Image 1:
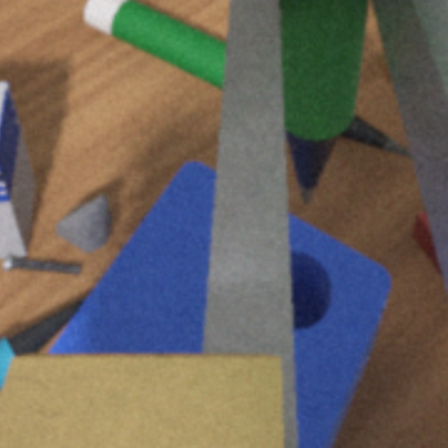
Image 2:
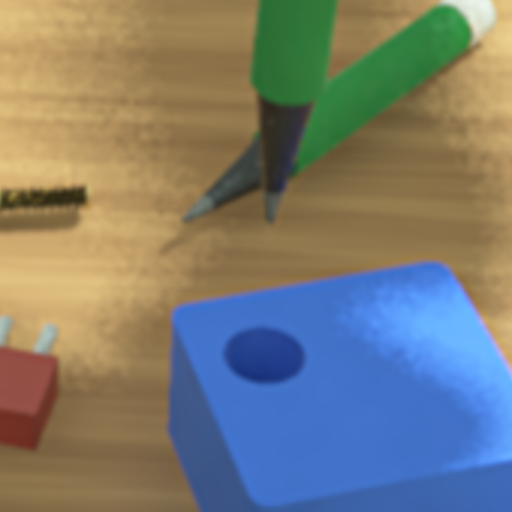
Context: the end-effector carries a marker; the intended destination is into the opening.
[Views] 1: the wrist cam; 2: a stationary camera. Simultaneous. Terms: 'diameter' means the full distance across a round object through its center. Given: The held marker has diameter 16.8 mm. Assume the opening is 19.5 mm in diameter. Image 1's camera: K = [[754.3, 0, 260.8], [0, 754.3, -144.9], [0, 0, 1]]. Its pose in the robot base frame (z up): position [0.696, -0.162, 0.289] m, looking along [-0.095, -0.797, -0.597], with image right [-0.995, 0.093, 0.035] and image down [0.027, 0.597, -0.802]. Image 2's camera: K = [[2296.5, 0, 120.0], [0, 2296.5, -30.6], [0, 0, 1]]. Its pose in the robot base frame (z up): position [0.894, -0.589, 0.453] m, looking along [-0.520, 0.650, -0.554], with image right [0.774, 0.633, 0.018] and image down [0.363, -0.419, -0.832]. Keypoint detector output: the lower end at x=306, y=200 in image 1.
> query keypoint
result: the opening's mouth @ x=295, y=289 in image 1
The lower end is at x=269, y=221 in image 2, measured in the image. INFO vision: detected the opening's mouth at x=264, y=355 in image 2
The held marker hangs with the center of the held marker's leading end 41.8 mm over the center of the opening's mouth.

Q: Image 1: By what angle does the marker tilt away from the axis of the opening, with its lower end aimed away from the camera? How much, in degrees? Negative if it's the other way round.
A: 2

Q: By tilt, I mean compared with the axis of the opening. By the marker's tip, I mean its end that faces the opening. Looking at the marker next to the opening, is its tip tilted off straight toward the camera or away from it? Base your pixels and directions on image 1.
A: Its tip is tilted off away from the camera.

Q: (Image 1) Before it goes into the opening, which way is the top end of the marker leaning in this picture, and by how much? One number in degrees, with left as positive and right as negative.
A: 2°

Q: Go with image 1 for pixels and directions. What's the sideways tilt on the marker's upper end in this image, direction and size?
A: Left, 2°

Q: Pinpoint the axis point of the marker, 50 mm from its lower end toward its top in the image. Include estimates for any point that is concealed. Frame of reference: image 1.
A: x=316, y=70

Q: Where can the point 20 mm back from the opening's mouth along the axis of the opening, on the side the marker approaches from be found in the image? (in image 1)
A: x=300, y=252

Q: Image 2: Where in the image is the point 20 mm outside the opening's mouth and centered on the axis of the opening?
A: x=268, y=291

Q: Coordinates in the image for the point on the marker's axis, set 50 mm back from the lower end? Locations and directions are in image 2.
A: x=292, y=42

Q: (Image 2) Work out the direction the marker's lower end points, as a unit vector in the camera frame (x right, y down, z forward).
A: [-0.06, 0.83, 0.56]

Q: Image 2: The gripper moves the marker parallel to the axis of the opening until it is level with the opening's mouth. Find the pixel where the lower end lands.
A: x=260, y=358

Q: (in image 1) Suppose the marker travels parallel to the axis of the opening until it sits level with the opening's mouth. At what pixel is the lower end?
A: x=295, y=283
